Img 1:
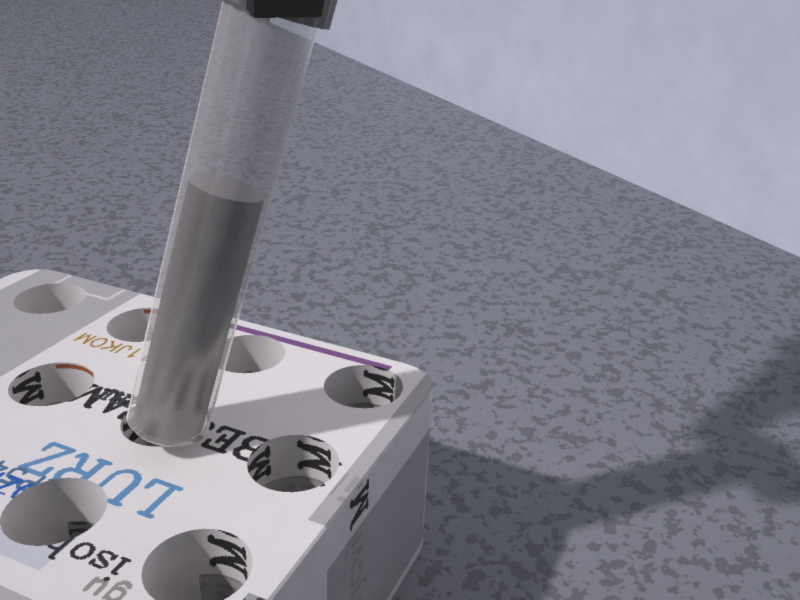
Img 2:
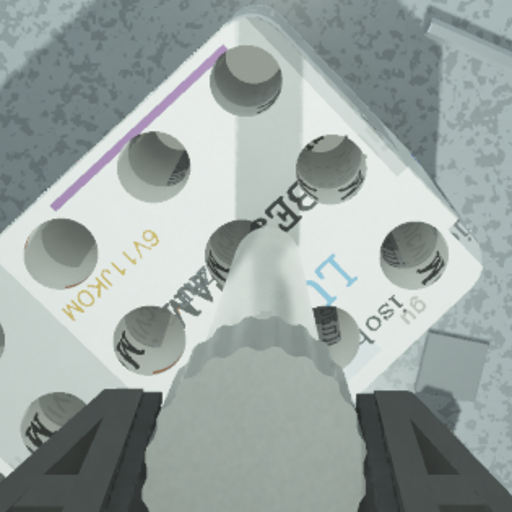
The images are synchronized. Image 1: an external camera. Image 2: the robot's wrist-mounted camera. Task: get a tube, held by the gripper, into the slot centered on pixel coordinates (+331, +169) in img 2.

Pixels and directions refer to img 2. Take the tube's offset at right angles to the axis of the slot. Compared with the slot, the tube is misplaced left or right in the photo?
Left
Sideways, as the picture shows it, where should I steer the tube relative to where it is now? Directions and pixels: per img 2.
Further right
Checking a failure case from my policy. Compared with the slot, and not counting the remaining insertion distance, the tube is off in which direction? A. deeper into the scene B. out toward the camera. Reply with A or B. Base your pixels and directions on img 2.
A
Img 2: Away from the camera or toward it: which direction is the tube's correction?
Toward the camera.
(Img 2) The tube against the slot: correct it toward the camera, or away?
toward the camera
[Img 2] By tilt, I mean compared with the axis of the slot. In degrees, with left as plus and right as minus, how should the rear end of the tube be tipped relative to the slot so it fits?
+1.9°
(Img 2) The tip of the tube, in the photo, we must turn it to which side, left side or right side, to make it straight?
right
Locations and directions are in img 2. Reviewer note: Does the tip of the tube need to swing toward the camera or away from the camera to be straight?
The tip needs to swing 16.7° toward the camera.
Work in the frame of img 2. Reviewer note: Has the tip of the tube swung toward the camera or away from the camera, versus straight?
The tip has swung 16.7° away from the camera.
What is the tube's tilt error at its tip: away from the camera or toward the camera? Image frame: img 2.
The tip is off by 16.7° away from the camera.
